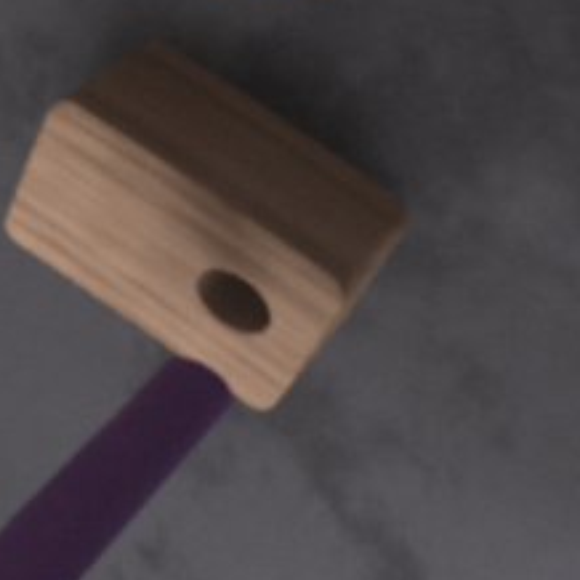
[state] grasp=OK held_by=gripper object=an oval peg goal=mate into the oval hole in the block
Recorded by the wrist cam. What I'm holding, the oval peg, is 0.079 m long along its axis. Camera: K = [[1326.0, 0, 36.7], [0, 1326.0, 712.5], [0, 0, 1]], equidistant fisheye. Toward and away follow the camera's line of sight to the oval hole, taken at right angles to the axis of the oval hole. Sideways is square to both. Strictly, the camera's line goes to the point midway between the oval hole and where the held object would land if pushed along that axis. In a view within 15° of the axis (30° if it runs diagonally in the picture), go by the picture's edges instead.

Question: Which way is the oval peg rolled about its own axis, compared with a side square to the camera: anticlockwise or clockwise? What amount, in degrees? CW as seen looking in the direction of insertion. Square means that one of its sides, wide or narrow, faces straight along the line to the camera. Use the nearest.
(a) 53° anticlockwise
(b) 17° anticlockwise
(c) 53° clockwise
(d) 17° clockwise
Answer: b
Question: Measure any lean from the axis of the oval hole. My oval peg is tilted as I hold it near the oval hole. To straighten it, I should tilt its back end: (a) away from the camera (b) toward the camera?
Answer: a
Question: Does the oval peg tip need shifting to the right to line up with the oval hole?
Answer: No
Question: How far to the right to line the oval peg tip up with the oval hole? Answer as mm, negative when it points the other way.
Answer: -3
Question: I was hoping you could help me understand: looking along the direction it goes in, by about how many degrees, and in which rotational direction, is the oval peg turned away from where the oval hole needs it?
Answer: 8° counterclockwise
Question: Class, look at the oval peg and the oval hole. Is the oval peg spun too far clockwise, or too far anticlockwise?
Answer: anticlockwise
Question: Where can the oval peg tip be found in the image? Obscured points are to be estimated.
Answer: (199, 382)
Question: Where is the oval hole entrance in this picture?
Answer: (232, 302)
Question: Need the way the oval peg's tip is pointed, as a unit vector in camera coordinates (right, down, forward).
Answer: [0.51, -0.63, 0.58]
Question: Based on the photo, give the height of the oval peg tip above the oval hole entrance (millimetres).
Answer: 15 mm
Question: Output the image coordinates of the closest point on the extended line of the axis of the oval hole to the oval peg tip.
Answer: (173, 363)
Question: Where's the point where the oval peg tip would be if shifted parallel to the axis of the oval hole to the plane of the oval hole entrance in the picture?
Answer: (256, 320)
